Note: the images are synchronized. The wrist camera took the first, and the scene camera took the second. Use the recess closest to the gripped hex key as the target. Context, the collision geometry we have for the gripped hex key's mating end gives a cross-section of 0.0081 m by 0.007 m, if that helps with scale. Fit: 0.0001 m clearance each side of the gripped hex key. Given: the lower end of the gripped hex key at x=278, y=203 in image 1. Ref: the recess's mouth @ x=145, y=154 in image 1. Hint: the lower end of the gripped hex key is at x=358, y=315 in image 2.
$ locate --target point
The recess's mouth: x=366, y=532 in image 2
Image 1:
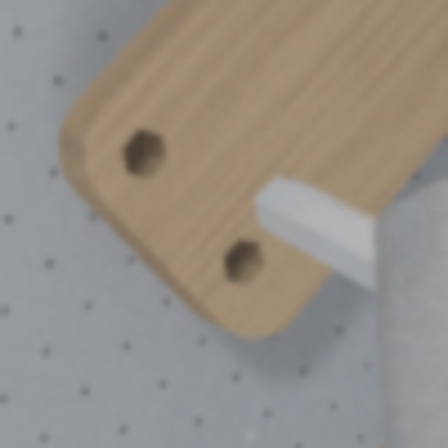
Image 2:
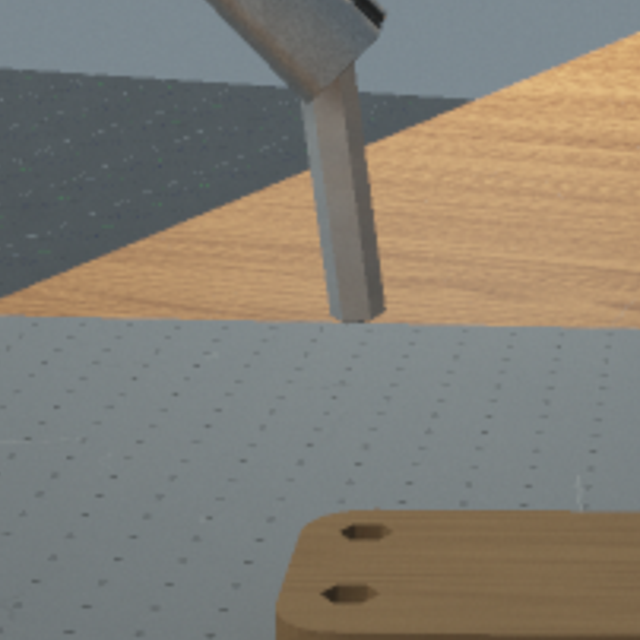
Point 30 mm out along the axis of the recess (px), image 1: x=245, y=178
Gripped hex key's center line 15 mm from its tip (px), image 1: x=343, y=237
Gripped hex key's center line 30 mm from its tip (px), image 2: x=331, y=113
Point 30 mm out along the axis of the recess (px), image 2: x=362, y=337
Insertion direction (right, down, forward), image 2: [-0.01, 0.96, 0.29]
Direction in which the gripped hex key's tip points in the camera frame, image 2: [0.08, 0.92, 0.38]
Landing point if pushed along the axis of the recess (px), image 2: x=362, y=540
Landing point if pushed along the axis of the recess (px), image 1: x=159, y=172
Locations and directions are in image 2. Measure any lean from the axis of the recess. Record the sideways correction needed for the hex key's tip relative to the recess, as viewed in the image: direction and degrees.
Left, 6.1°
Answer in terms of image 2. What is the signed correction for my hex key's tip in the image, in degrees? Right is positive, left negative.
-6.1°
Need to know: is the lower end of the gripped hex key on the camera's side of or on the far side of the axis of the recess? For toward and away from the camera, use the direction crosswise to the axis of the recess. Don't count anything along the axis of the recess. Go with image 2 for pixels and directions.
Camera's side
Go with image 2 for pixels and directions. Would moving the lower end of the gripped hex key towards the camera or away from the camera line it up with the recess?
Away
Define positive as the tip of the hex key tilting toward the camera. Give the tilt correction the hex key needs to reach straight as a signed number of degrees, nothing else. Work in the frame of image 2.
5.0
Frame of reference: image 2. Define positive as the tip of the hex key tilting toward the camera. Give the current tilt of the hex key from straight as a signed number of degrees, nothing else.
-5.0
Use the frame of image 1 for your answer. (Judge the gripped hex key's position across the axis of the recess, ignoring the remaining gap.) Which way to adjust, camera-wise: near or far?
Near.
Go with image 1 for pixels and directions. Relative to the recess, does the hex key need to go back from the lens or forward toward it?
Forward toward the lens, 3.3 mm.
